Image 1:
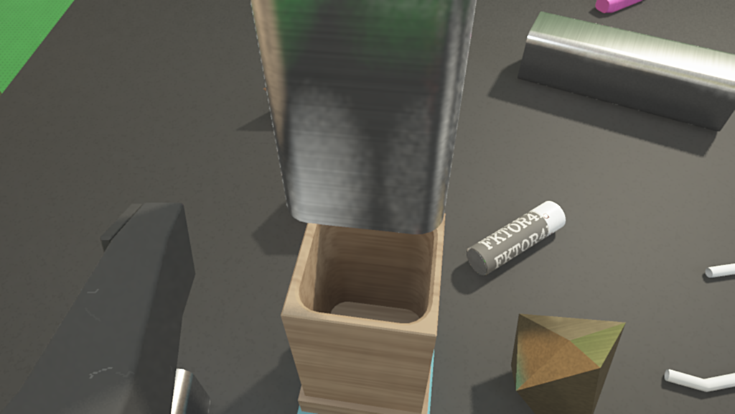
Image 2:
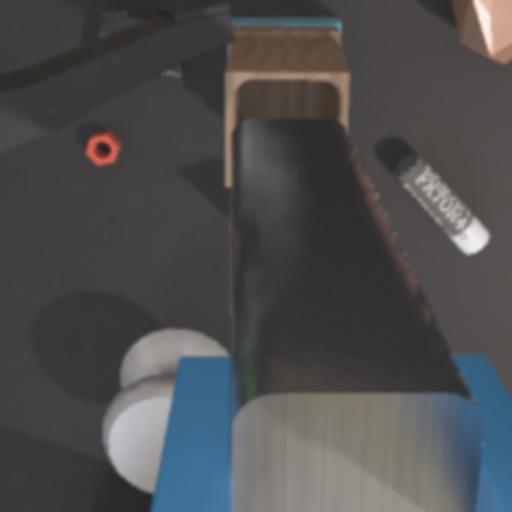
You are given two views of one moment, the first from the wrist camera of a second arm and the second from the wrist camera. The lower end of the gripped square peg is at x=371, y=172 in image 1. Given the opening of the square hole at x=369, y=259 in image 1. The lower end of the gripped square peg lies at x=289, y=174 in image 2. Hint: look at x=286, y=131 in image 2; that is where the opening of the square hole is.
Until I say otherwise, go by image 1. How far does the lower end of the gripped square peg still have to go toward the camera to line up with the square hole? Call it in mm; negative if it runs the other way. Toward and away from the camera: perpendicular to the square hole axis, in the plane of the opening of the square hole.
0.0
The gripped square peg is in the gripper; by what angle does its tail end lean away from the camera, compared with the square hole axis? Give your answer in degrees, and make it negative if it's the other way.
3
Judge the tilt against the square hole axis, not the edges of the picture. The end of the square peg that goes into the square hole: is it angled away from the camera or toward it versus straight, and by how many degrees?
Toward the camera, 3°
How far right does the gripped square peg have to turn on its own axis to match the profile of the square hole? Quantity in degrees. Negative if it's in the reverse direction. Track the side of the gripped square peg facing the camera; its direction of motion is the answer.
0
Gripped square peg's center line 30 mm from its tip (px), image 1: x=371, y=55
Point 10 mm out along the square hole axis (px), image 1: x=368, y=238
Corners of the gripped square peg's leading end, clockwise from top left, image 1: x=315, y=121, x=449, y=132, x=442, y=237, x=280, y=219
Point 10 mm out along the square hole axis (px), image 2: x=286, y=141
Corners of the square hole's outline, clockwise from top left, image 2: x=233, y=79, x=341, y=80, x=337, y=181, x=233, y=179
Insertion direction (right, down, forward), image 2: [0.06, -0.29, 0.96]
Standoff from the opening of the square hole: 35.6 mm
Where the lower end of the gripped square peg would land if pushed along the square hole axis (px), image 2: x=286, y=134
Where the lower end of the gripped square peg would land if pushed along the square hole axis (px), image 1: x=372, y=259
